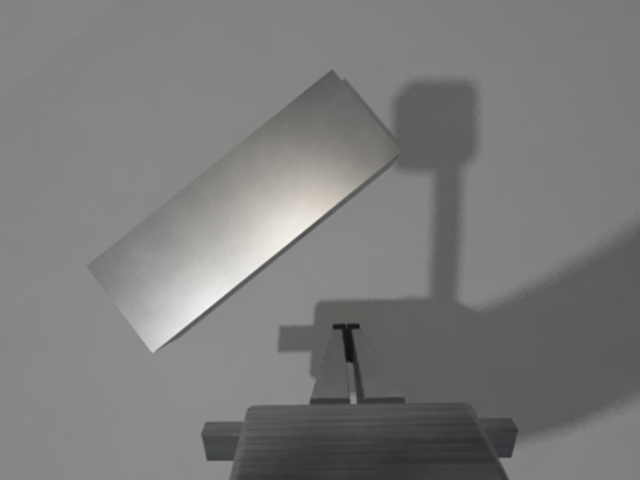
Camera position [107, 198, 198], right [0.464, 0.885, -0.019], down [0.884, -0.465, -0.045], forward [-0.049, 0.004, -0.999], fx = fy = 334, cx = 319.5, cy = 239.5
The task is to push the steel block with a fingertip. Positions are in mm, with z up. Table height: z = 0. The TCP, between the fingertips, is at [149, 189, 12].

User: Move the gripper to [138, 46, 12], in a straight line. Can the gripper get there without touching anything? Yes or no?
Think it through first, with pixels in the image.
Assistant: Path of the gripper's tip: [346, 330] to [106, 432]
Height above the table: 12 mm to 12 mm
Nothing is in the way.
Answer: Yes
